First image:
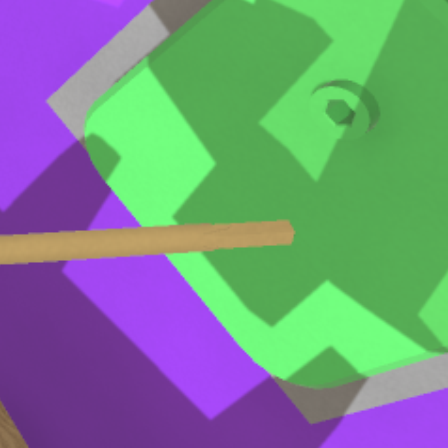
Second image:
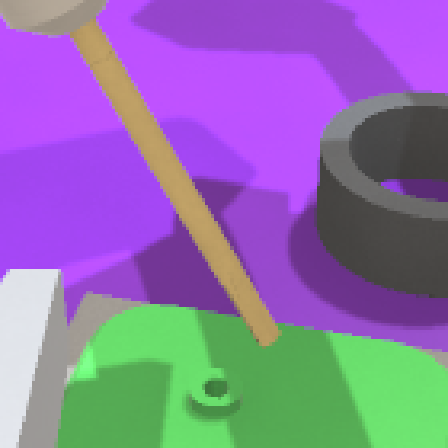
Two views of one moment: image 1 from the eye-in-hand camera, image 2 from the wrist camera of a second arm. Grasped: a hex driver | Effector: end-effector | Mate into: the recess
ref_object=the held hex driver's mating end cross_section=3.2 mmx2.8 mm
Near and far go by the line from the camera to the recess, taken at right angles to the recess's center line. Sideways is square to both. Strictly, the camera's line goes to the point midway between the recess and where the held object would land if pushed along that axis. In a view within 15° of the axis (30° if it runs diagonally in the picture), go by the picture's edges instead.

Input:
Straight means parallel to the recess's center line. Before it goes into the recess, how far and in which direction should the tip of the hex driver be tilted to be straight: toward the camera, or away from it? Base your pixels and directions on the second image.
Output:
4° away from the camera
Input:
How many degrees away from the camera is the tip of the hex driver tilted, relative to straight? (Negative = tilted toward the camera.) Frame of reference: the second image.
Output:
-4°
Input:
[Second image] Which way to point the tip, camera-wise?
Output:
Away from the camera.
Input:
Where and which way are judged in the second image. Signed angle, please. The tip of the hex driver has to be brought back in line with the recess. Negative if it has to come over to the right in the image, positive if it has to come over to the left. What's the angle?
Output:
27°
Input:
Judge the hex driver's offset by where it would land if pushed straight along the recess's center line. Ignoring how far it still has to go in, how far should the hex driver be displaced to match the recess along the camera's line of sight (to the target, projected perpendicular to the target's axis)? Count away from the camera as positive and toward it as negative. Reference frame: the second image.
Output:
+5.9 mm
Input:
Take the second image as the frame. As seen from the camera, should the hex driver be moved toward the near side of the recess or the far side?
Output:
far
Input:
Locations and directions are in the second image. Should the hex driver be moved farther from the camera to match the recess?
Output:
Yes
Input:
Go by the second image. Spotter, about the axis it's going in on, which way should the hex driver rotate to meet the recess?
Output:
Clockwise
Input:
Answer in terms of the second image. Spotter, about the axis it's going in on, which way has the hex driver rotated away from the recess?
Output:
Counterclockwise
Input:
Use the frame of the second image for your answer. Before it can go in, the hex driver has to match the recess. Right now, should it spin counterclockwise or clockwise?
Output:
clockwise
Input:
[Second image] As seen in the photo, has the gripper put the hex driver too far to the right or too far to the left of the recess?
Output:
It has put it too far to the right.
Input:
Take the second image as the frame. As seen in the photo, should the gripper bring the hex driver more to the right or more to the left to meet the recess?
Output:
It should bring it more to the left.
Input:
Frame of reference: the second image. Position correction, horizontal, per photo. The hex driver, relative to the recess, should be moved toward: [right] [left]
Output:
Left
